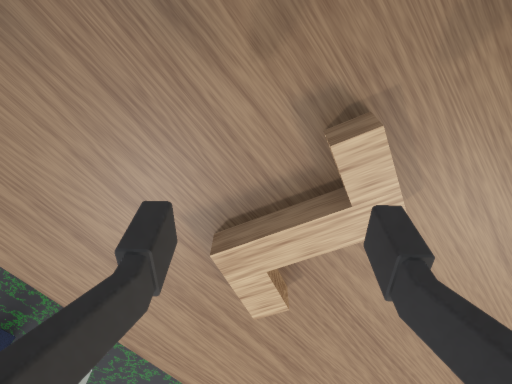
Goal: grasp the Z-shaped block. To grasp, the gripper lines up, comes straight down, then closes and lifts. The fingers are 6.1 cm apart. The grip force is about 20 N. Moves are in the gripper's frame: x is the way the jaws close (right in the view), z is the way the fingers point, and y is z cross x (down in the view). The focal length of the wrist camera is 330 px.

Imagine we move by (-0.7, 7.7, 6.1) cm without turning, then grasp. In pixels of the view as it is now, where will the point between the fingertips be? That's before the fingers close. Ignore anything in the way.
(252, 265)

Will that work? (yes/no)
yes

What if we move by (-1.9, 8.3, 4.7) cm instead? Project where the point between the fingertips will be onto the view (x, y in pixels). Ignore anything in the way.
(230, 290)

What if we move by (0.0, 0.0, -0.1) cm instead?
(271, 226)
